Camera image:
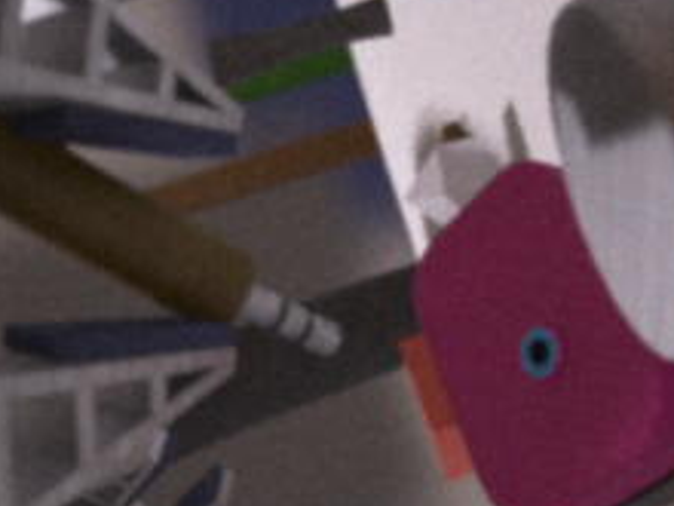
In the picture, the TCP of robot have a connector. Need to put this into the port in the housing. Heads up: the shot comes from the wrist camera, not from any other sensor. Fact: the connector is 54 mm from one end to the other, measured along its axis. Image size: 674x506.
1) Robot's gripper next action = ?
Tilt the connector's tail end 18.8° toward the bottom of the picture, pivoting on its leading end. Shift the connector 1 mm further from the camera. Then guide it straight in.
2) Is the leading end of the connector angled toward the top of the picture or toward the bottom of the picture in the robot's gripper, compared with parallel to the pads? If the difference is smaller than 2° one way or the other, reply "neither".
down
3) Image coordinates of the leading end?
(334, 342)
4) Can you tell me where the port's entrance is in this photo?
(538, 352)
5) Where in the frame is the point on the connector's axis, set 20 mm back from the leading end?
(183, 266)
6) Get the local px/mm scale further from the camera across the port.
5.3
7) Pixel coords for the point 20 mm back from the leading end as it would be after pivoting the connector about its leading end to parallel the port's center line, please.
(170, 330)
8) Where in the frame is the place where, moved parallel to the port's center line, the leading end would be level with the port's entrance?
(543, 352)
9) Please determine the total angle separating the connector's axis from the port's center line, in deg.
18.8°
